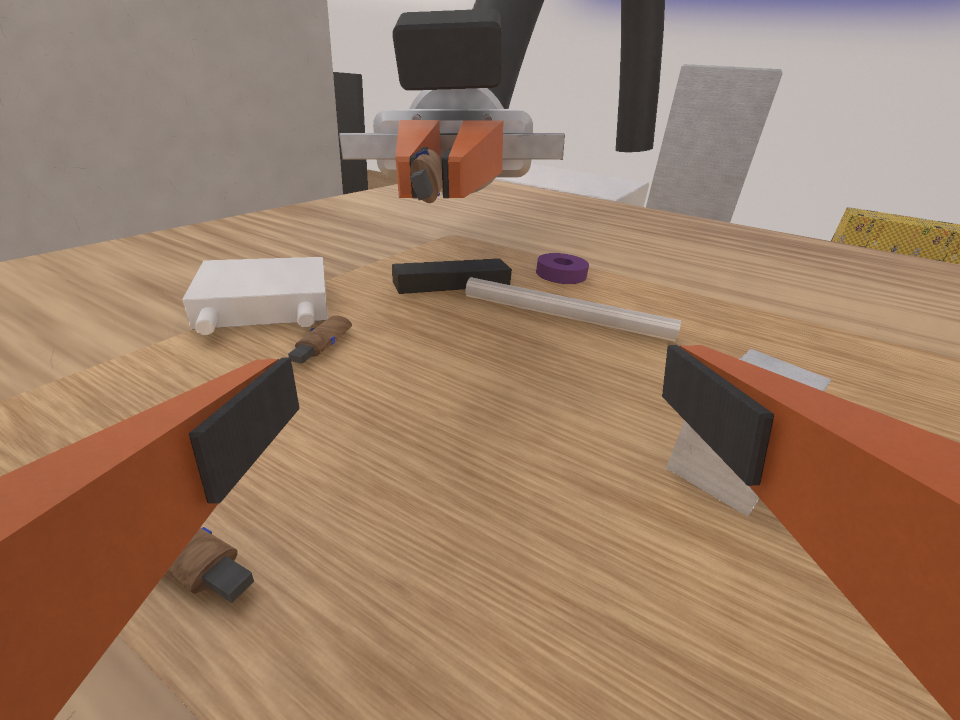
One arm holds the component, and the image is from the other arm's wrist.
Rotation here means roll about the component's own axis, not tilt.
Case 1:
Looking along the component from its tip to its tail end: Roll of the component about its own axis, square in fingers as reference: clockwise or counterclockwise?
counterclockwise
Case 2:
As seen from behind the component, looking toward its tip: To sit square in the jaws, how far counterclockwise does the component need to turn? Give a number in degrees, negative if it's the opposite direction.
18
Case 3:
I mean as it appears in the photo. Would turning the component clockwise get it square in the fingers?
yes
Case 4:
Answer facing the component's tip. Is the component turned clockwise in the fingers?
no
